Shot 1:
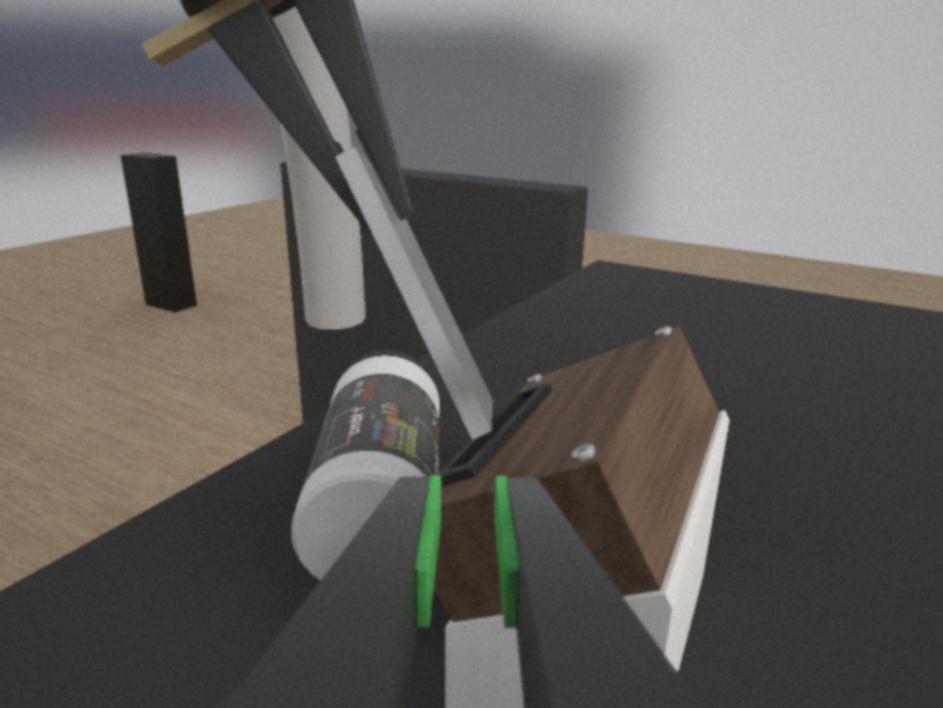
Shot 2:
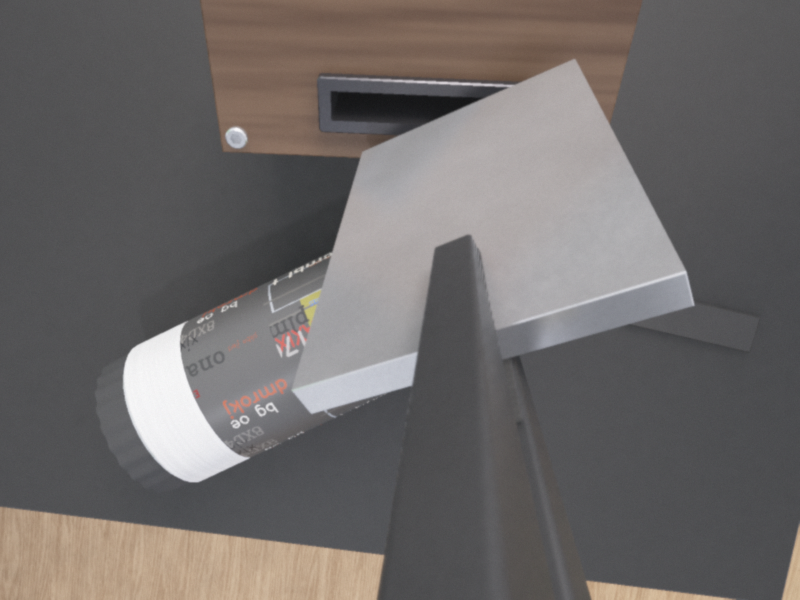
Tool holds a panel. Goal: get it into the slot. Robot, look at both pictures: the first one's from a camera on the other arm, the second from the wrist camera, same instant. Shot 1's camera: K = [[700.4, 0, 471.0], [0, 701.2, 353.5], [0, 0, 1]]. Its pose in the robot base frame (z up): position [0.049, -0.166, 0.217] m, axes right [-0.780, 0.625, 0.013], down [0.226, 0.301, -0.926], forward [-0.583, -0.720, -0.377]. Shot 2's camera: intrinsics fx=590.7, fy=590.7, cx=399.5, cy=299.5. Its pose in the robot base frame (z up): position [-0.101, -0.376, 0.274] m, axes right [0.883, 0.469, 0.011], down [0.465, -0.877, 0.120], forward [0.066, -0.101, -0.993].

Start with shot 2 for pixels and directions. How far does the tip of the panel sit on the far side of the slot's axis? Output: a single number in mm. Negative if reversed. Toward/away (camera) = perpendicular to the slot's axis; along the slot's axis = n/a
+1
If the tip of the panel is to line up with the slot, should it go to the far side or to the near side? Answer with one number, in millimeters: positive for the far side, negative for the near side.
-1
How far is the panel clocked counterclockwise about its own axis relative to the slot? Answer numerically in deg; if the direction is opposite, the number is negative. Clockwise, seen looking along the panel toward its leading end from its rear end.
+28
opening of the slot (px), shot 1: (497,424)
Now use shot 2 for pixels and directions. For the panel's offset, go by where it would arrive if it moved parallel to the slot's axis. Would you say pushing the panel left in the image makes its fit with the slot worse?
No
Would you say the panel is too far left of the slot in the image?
No
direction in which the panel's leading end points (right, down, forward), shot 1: [0.43, 0.90, 0.06]
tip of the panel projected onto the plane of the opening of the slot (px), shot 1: (491,431)
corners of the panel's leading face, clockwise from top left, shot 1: (478,407), (492,400), (491,431), (472,439)
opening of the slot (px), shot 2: (444,111)
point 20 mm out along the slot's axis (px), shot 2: (448,137)
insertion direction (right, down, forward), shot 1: [0.45, 0.89, 0.12]
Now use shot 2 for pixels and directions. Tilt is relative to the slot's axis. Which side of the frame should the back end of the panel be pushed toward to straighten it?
Right
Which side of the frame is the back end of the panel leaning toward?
Left
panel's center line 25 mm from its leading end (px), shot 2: (467,155)
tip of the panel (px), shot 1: (484,417)
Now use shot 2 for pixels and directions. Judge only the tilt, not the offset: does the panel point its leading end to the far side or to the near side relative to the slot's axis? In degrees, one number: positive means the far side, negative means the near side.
0
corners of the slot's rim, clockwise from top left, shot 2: (330,90), (560,101), (554,130), (331,120)
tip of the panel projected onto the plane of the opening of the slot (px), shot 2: (464,111)
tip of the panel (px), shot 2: (466,118)
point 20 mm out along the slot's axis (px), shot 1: (473,376)
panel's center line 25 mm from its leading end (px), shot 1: (454,355)
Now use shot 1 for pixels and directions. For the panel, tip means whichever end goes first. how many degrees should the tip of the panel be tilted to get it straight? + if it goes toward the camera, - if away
-4°
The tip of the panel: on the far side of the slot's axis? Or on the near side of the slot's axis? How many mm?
5 mm to the near side
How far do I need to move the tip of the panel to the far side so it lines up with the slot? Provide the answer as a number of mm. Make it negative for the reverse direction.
+5
